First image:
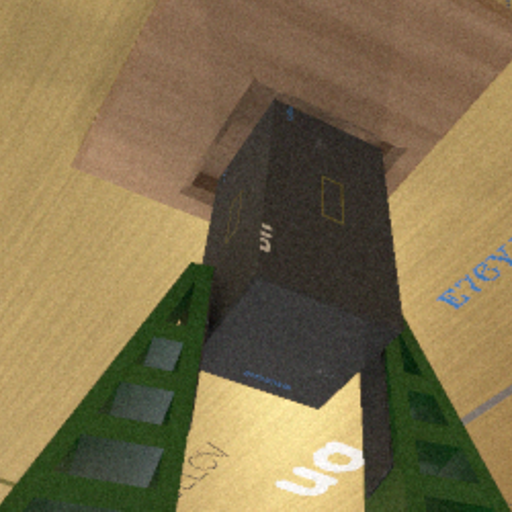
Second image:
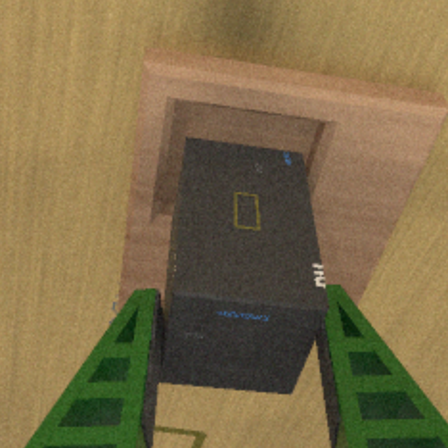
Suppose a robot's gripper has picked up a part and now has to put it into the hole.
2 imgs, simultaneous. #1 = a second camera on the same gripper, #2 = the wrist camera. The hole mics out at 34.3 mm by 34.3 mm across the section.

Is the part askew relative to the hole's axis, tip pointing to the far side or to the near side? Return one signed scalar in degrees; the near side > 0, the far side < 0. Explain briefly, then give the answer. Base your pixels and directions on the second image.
If it were straight, the part would be seen about 40° from end-on
It's seen about 41° from end-on
Its back end leans 41 - 40 = 1° to the far side, so its tip points to the near side
So: 1

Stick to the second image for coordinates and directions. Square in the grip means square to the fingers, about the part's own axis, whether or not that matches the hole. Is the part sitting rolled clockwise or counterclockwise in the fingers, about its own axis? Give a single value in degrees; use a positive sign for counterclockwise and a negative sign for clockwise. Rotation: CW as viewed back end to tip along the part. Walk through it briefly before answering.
Across its tip, its midline runs from [180, 181] to [286, 194]
Square in the fingers, that would run from [180, 189] to [288, 186]
So it's rolled about 12° clockwise
So: -12

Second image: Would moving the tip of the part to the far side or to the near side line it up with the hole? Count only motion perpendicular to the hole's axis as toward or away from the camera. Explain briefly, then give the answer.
The second image: tip at [234, 188], hole at [237, 176]
The first image: tip at [298, 163], hole at [290, 171]
Let g be the gap along the axis, d the offset away from the second image's camera, and s the offset to the right in the second image
s ≈ -0.9 mm
In the second image it looks 2.7 mm out along the axis: 0.63 g + 0.77 d = 2.7
In the first image it looks -2.0 mm out along the axis: 0.69 g - 0.7 d - 0.19 s = -2.0
Solving: g = 0.2 mm, d = 3.3 mm
So: near side
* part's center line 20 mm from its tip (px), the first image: [295, 232]
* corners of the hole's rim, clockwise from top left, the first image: [258, 88], [394, 151], [316, 242], [189, 190]
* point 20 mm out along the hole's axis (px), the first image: [286, 242]
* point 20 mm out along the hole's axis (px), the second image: [239, 237]
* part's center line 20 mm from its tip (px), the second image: [235, 249]
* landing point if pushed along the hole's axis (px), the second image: [234, 187]
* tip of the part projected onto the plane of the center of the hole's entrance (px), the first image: [298, 162]
